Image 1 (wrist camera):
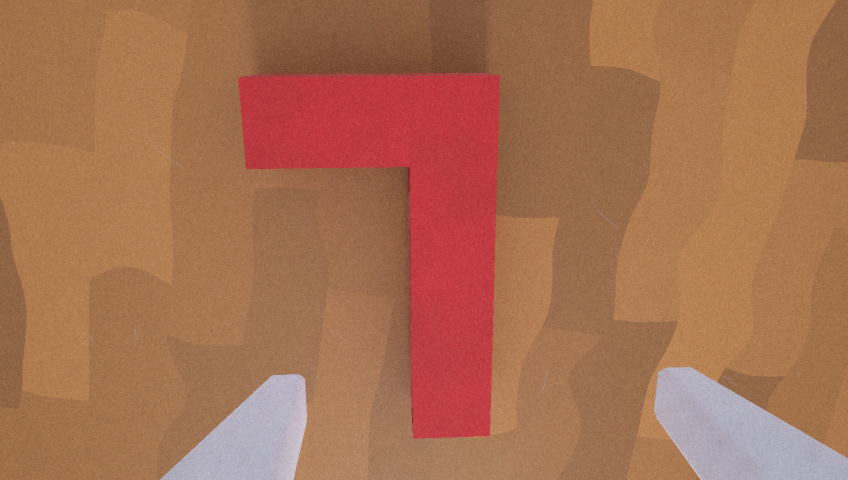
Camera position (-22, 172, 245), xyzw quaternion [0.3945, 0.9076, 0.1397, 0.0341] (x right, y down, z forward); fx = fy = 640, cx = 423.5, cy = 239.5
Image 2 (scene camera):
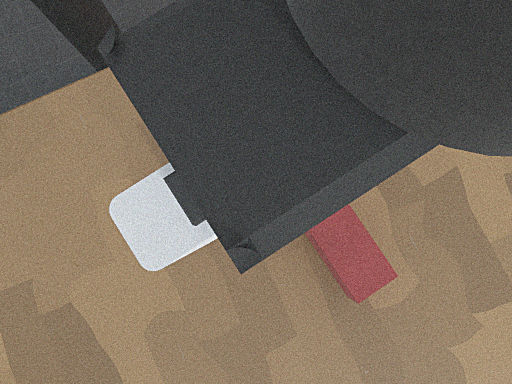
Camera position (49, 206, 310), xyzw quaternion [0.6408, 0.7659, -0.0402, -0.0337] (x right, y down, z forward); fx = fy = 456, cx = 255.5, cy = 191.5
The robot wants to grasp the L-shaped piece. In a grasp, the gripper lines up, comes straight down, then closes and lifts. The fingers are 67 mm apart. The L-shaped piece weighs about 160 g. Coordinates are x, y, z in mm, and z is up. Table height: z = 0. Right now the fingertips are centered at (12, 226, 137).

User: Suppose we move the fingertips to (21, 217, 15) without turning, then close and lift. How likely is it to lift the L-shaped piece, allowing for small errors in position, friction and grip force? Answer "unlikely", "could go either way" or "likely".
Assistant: could go either way

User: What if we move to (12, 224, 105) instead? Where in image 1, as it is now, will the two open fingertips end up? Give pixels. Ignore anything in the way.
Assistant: (314, 320) and (596, 316)

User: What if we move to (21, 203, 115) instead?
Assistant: (207, 308) and (516, 303)

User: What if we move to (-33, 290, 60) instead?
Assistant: (585, 297) and (793, 294)

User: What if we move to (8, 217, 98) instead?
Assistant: (306, 279) and (579, 275)

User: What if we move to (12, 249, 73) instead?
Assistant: (394, 331) and (620, 328)
